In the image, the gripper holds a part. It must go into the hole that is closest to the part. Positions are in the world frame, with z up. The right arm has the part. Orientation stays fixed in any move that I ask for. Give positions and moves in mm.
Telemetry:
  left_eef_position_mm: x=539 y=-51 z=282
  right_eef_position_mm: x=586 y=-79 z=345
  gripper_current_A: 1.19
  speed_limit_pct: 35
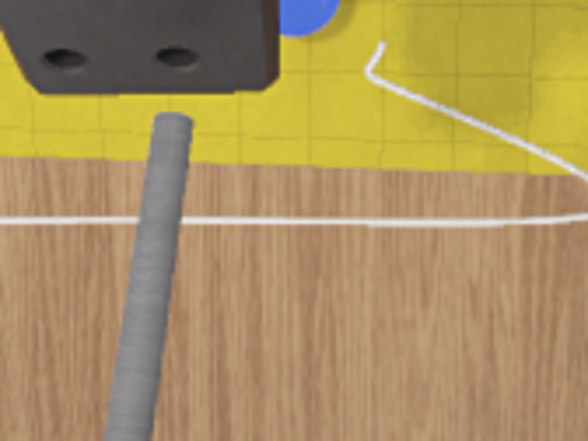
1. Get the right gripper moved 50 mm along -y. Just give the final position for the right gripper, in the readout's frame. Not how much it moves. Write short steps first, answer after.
Now at x=586 y=-79 z=345
Move by x=0 y=-50 z=0
x: 586 + 0 = 586
y: -79 - 50 = -129
z: 345 + 0 = 345
Final answer: x=586 y=-129 z=345
